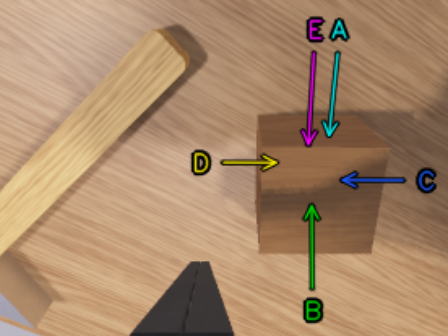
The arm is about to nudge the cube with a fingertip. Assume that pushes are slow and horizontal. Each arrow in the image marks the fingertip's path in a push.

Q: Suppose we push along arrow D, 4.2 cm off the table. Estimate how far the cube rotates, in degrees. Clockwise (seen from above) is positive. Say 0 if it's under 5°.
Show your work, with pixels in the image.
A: The push goes from [223, 162] to [276, 162].
In the image, it goes mostly right.
The center of mass is at [310, 180]. Projected to the push's height, it's at [314, 188].
The push's line passes above the center of mass.
Pushing right, above the center of mass, turns it clockwise.
Answer: 8
